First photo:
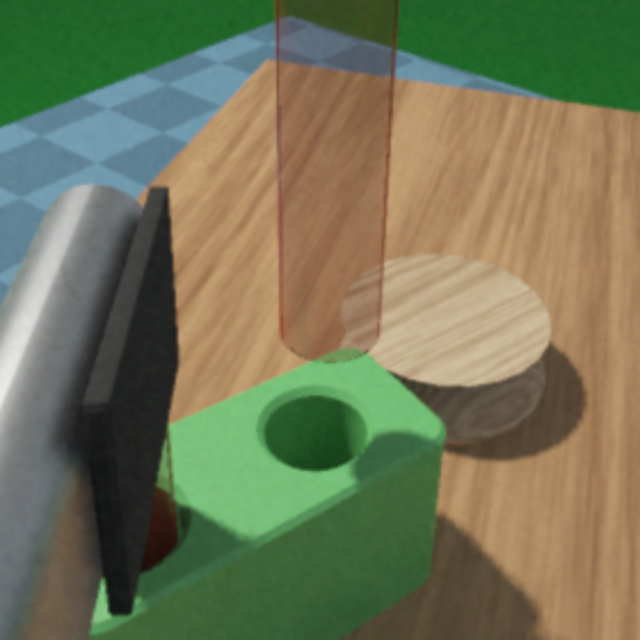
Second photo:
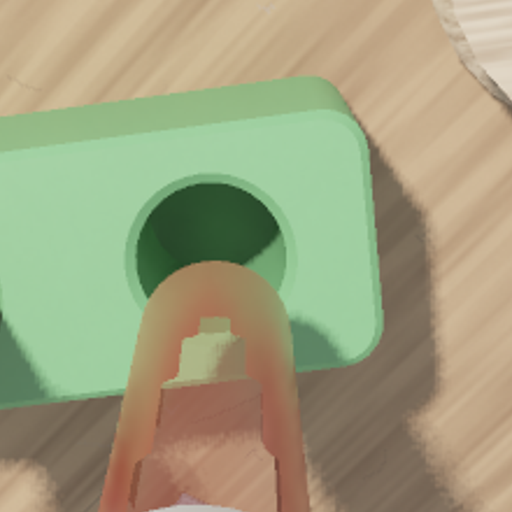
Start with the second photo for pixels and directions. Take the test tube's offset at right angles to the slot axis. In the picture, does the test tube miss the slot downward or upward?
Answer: It misses downward in the picture.

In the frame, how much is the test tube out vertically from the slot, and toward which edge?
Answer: 4.6 mm, toward the bottom edge

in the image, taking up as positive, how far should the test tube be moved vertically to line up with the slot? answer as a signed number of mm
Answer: +4.6 mm

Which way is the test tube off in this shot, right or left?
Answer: It's off to the right.

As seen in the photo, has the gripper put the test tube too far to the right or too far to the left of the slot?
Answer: It has put it too far to the right.

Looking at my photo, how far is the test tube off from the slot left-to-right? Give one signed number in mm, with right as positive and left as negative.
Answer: +1.0 mm
